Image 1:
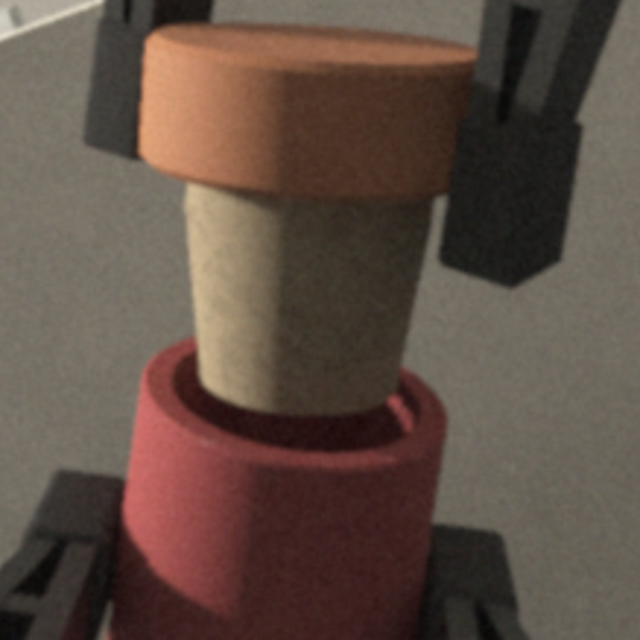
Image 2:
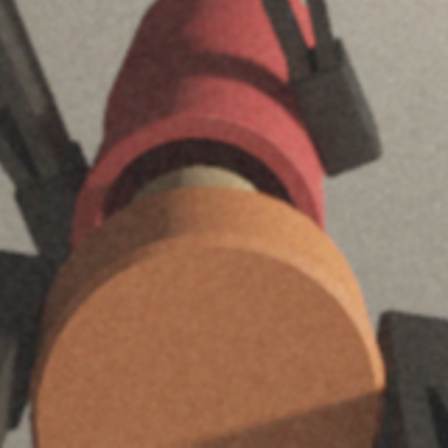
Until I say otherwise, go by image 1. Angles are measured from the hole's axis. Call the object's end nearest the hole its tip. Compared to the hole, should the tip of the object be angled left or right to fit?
Left.

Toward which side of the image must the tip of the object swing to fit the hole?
Left

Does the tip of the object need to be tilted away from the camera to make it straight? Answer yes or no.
yes

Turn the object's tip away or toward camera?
away

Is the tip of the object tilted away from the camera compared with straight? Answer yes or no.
no
